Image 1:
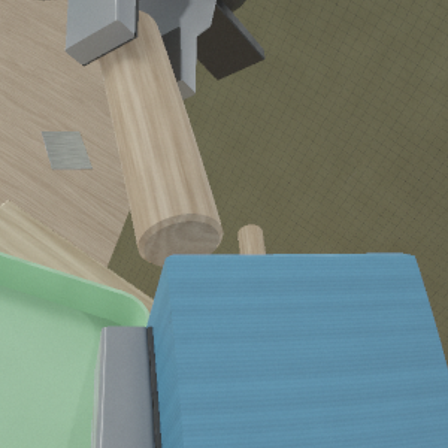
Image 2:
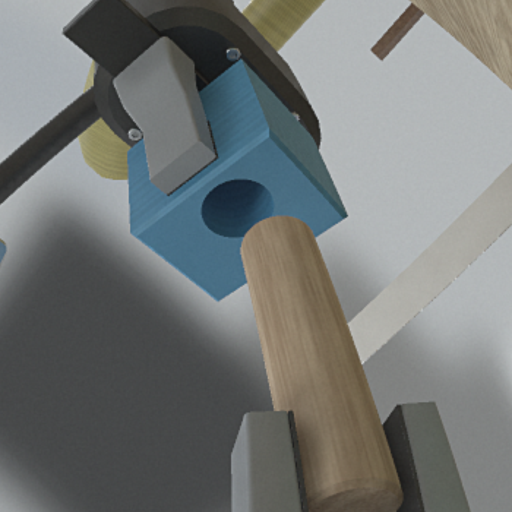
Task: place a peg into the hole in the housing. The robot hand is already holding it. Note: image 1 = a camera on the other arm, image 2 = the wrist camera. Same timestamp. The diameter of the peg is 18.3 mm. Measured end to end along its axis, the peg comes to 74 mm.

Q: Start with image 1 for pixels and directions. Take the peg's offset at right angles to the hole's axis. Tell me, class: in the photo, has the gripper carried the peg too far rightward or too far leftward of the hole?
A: It has carried it too far leftward.

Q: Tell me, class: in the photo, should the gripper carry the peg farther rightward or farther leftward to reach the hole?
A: It should carry it farther rightward.

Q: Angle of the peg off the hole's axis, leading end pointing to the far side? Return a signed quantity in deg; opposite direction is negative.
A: -1.5

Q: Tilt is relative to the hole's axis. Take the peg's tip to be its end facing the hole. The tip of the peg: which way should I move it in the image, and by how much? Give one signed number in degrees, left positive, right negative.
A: 5.0°

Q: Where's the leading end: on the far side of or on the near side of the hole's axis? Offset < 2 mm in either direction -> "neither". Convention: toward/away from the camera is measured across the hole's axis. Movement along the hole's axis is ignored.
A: Far side

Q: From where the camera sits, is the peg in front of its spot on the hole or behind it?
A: behind
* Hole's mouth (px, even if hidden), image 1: (218, 335)
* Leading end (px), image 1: (181, 245)
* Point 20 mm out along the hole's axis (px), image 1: (205, 241)
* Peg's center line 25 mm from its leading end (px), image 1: (160, 158)
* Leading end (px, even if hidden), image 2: (277, 245)
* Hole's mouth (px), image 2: (237, 209)
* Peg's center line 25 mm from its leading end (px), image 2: (298, 313)
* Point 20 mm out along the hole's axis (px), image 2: (249, 256)
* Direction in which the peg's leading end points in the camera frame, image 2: [0.00, -0.68, 0.74]
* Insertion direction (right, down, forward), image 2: [-0.02, -0.74, 0.67]
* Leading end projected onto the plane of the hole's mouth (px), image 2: (259, 184)
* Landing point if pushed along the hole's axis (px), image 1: (195, 357)
